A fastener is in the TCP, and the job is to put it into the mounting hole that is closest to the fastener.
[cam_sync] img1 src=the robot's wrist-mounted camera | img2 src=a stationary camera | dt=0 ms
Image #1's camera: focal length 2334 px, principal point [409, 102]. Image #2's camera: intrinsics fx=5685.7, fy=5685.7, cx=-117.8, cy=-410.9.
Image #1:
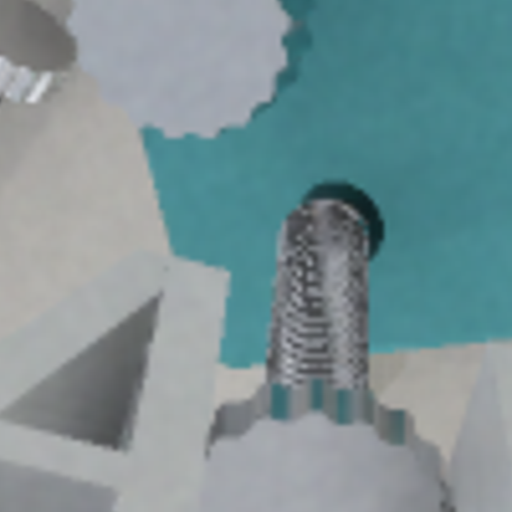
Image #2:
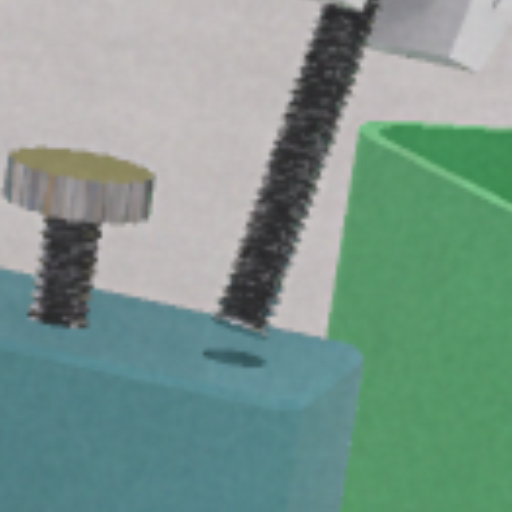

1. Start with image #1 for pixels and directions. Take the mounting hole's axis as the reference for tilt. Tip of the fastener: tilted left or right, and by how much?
Left by 20°
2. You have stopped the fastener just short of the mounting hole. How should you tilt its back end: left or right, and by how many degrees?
Left, 20°
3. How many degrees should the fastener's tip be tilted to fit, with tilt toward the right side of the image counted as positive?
20°
